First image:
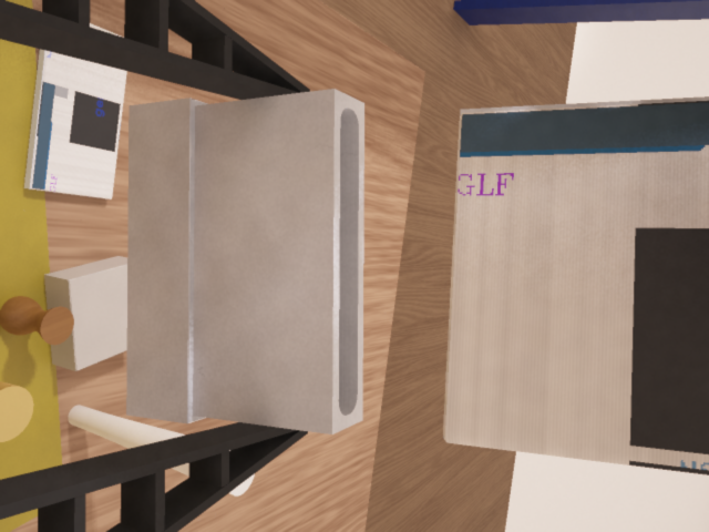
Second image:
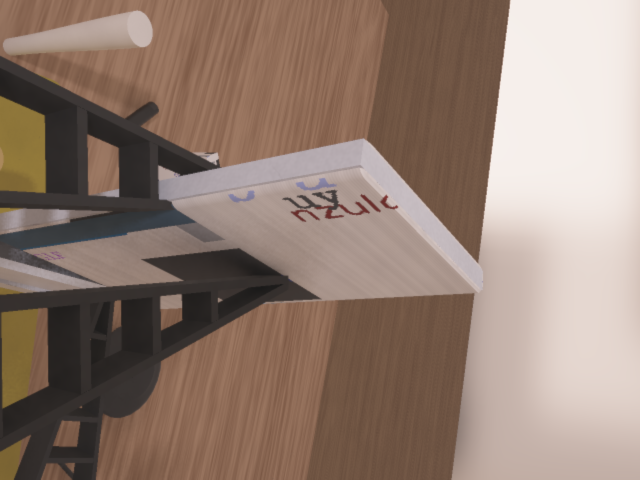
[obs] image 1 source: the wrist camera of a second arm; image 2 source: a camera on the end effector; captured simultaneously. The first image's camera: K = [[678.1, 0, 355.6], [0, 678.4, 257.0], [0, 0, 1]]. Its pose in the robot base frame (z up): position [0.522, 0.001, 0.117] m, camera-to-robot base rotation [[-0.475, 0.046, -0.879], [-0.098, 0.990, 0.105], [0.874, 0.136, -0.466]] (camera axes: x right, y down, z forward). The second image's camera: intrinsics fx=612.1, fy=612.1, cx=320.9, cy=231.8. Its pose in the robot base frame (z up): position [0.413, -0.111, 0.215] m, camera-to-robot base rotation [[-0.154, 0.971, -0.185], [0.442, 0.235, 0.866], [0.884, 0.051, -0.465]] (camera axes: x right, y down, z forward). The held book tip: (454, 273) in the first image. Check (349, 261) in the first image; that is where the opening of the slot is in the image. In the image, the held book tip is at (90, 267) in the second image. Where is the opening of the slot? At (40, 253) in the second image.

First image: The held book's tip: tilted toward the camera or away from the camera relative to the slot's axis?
Toward
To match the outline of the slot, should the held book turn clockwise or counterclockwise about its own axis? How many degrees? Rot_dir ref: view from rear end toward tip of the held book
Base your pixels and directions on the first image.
Counterclockwise, 7 degrees
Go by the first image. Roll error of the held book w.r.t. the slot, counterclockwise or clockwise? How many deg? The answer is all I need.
Clockwise, 7 degrees
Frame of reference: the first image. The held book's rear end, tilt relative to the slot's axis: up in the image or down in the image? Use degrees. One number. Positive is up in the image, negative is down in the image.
-1
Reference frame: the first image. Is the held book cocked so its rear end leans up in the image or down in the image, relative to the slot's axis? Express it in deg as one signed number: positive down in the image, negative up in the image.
+1
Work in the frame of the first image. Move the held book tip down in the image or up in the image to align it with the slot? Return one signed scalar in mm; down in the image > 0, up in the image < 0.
-2.2
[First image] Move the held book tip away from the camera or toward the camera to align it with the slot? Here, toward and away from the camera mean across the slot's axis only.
Away
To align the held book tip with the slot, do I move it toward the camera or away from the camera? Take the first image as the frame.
Away
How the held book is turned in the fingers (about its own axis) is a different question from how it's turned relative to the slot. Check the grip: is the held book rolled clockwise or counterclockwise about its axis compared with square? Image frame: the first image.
Clockwise
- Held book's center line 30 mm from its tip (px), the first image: (625, 279)
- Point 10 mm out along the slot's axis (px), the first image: (393, 261)
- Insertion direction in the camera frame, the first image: [-0.89, 0.00, 0.45]
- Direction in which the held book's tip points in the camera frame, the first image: [-0.93, -0.03, 0.35]
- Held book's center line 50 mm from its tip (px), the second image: (221, 253)
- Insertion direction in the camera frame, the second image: [-0.82, 0.01, 0.57]
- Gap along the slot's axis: 24.1 mm
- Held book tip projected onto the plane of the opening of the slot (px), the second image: (44, 265)
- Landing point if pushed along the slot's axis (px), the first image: (341, 272)
